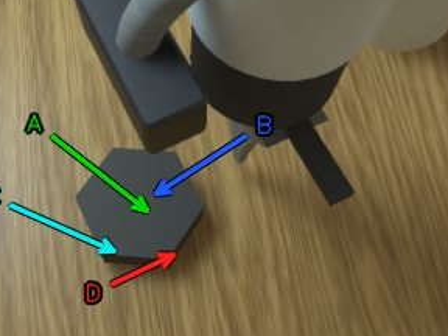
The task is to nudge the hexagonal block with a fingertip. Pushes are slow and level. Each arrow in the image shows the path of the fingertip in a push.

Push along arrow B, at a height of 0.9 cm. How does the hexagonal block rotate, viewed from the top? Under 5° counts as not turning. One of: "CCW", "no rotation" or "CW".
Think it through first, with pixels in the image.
The push goes from (245, 136) to (156, 193).
In the image, it goes mostly left.
The center of mass is at (140, 206).
The push's line passes through the center of mass.
Pushing left, through the center of mass, slides it with almost no turn.
Answer: no rotation
